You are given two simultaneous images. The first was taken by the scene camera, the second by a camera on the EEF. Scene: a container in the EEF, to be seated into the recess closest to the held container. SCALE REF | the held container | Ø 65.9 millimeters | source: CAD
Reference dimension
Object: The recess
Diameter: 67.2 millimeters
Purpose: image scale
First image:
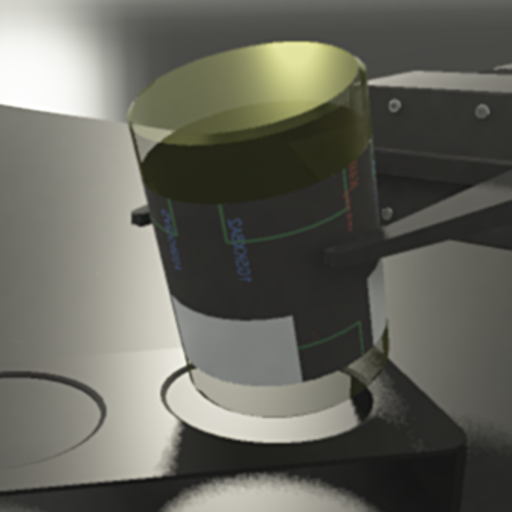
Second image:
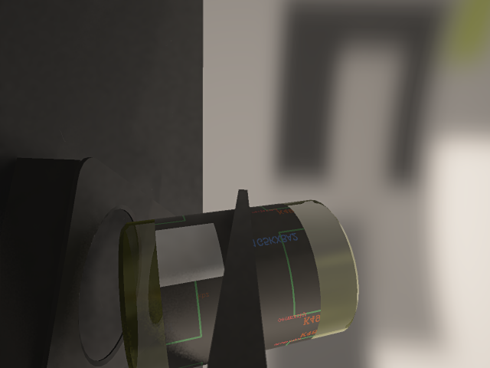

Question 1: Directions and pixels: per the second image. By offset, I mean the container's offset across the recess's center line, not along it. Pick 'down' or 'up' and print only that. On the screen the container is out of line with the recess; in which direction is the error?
down
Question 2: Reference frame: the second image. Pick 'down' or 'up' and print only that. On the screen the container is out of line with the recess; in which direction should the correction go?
up
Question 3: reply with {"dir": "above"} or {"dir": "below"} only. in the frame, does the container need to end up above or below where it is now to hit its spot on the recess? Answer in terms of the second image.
{"dir": "above"}
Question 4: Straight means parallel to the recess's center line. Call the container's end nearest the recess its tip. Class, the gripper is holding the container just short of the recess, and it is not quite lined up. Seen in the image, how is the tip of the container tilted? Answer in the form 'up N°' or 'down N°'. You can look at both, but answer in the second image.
down 12.3°
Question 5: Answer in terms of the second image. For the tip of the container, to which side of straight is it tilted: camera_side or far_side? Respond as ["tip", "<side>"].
["tip", "camera_side"]
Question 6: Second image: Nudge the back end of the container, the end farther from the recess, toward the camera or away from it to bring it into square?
Toward the camera
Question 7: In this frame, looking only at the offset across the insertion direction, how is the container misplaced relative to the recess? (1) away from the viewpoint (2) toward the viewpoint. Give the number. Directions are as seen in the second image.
2
